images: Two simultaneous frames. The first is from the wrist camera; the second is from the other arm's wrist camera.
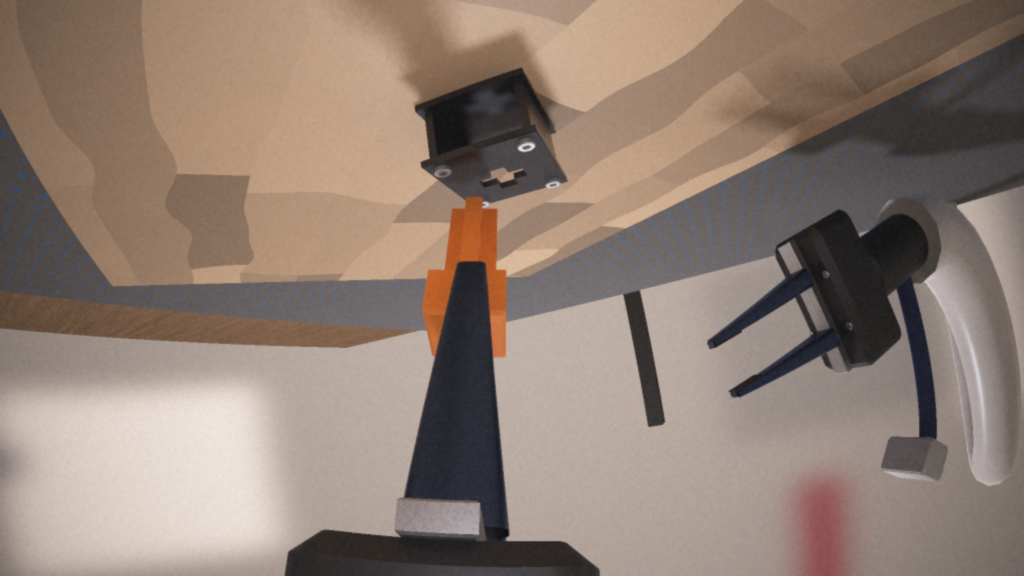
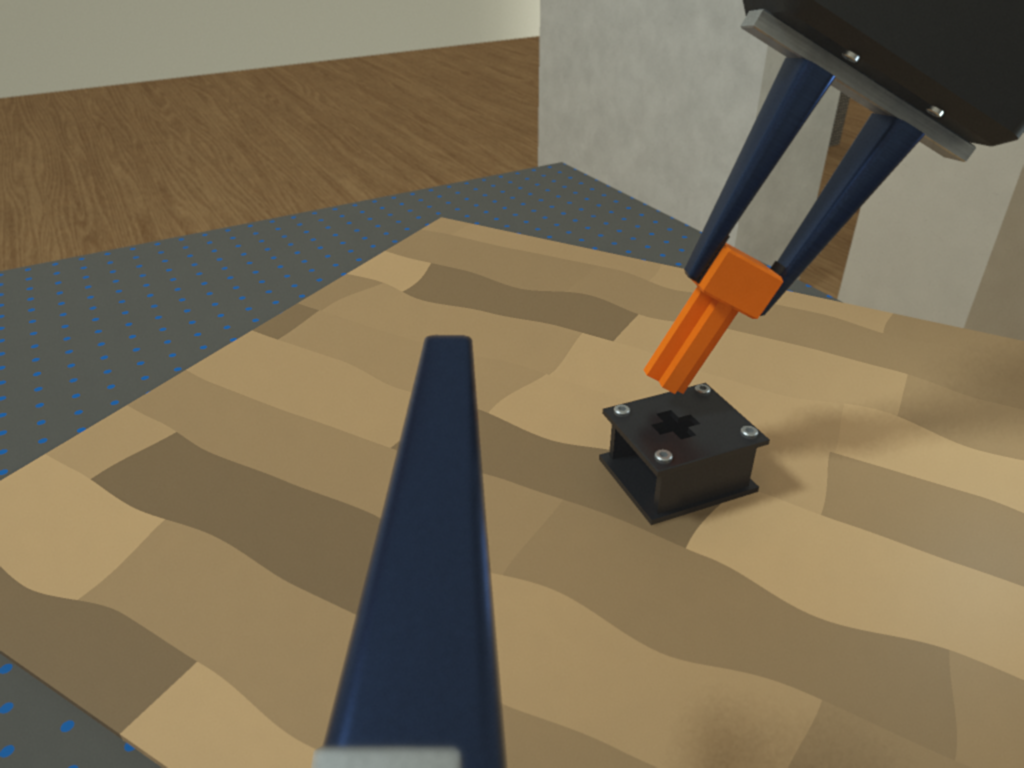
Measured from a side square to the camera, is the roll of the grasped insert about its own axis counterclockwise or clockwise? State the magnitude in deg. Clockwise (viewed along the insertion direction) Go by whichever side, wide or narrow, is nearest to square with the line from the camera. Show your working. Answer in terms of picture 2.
Across its tip, its midline runs from (644, 372) to (681, 390)
Square to the camera, that would run from (644, 369) to (682, 393)
So it's rolled about 24° counterclockwise
Answer: Counterclockwise, 24 degrees
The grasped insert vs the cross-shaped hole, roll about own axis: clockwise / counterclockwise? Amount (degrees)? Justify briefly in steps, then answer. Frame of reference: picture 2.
Across its tip, its midline runs from (644, 372) to (681, 390)
Matched to the cross-shaped hole, that would run from (648, 376) to (678, 386)
So it's rolled about 22° clockwise
Answer: Clockwise, 22 degrees
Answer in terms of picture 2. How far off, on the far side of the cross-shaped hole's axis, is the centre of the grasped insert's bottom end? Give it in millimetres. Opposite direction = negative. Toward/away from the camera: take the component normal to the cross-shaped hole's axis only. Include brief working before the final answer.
Picture 2: tip at (663, 381), cross-shaped hole at (675, 424)
Picture 1: tip at (475, 214), cross-shaped hole at (503, 178)
Let g be the gap along the axis, d the offset away from picture 2's camera, and s the offset to the right in picture 2
s ≈ -6.8 mm
In picture 2 it looks 15.7 mm out along the axis: 0.81 g + 0.59 d + 0.01 s = 15.7
In picture 1 it looks -12.8 mm across the axis (right is positive): -0.93 d + 0.36 s = -12.8
Solving: g = 11.4 mm, d = 11.1 mm
Answer: 11.1
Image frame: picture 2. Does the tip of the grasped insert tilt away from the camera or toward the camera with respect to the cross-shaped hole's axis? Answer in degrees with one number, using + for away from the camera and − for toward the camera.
-18
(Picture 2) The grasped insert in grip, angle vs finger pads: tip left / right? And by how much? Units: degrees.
0 degrees
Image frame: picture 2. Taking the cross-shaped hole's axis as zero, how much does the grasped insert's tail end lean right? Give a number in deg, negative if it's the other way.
25
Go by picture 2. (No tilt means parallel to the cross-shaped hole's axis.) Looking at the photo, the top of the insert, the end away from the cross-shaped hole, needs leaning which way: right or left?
left
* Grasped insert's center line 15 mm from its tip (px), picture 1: (473, 241)
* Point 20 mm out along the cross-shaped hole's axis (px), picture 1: (512, 227)
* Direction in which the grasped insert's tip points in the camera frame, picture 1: [0.00, -0.75, 0.66]
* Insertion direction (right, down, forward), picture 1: [-0.17, -0.96, 0.20]
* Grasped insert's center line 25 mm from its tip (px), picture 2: (698, 327)
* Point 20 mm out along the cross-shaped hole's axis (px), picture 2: (681, 380)
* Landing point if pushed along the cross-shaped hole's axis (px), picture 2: (660, 405)
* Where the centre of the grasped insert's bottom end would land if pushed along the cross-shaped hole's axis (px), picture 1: (470, 187)
